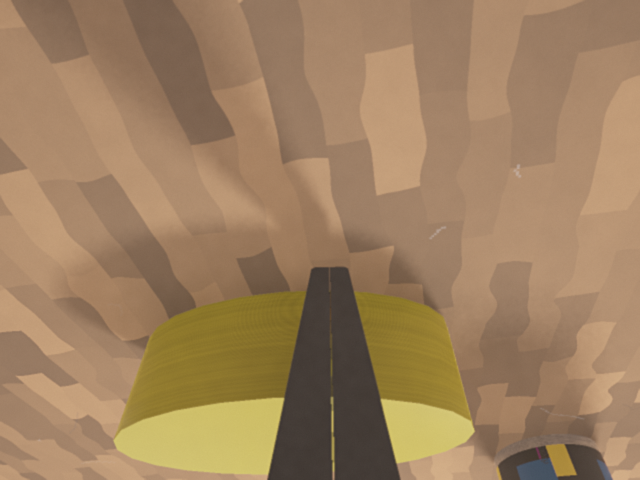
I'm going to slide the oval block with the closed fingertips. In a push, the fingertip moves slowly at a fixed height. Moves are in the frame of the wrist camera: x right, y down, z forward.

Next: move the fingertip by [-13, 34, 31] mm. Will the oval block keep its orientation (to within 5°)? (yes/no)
yes
